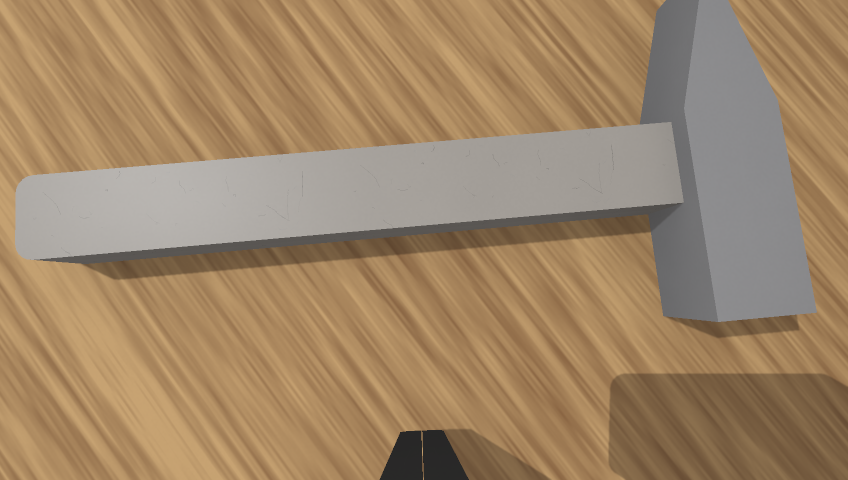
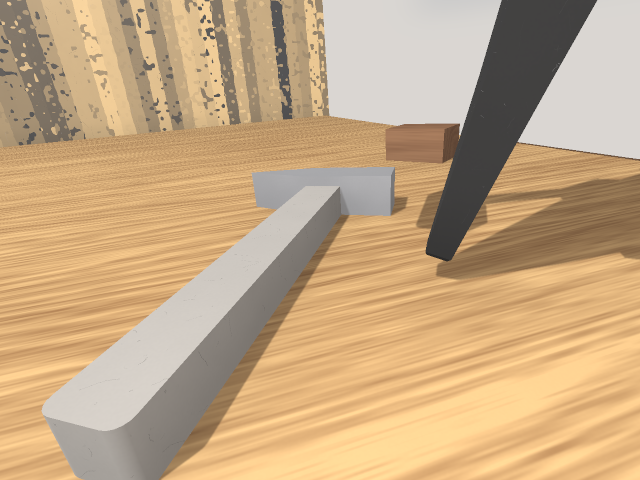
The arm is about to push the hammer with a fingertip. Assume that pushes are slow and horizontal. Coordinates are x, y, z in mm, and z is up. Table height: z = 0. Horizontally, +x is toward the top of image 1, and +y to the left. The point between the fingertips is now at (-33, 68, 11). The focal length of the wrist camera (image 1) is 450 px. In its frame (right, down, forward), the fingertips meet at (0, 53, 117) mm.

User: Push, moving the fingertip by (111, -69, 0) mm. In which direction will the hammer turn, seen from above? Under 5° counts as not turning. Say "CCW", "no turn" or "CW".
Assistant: CW
